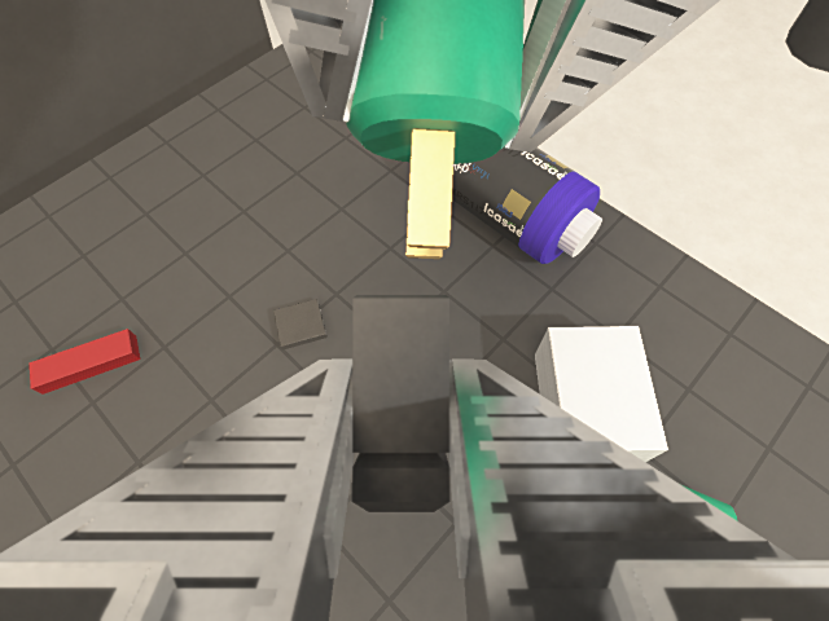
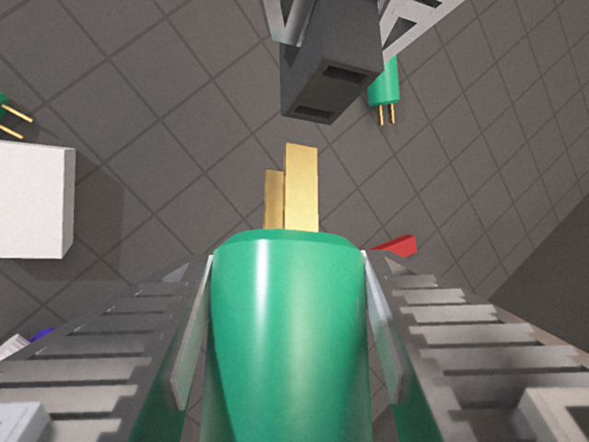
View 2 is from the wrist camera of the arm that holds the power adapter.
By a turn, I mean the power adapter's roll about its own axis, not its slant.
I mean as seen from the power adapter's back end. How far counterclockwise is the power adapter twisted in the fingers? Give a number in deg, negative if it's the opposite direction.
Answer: -21

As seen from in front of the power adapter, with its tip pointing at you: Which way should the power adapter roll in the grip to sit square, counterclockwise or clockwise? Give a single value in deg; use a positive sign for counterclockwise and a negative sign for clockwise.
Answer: -21

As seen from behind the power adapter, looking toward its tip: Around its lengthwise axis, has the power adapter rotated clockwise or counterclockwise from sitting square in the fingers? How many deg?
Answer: clockwise, 21 degrees

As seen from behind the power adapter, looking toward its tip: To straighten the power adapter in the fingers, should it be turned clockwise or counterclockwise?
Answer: counterclockwise
